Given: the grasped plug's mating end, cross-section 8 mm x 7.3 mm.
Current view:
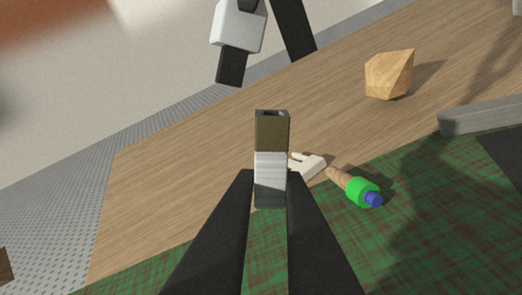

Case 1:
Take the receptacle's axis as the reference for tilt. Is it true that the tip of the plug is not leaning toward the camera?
No

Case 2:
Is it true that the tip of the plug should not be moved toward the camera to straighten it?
Yes

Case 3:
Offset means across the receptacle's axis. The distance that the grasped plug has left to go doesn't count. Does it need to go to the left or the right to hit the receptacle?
right

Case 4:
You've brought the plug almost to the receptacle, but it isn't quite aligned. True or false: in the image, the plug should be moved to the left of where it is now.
False

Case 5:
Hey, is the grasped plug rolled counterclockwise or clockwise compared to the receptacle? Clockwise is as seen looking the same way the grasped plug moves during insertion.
Counterclockwise

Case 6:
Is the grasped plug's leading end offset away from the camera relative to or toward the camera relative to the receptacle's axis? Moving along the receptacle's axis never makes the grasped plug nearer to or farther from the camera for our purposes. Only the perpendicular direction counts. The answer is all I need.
Toward

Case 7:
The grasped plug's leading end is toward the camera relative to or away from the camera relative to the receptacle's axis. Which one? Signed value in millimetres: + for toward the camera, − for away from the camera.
7.3

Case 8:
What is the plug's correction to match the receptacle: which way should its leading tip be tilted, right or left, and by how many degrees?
Right, 12 degrees

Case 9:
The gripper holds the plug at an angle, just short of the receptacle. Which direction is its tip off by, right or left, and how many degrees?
Left, 12 degrees

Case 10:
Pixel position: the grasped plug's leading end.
[226, 85]

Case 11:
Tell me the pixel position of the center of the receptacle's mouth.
[272, 113]

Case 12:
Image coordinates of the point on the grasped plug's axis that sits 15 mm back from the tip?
[236, 39]

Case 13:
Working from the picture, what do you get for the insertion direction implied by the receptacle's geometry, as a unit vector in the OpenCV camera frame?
[-0.02, 0.94, 0.34]

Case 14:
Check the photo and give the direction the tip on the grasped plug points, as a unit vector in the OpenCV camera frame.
[-0.22, 0.96, 0.15]

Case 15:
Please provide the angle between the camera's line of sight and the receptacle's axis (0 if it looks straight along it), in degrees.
76

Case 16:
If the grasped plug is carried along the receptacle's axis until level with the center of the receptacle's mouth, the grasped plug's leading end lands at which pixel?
[227, 117]

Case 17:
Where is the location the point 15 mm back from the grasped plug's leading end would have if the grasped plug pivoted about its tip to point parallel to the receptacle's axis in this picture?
[225, 37]
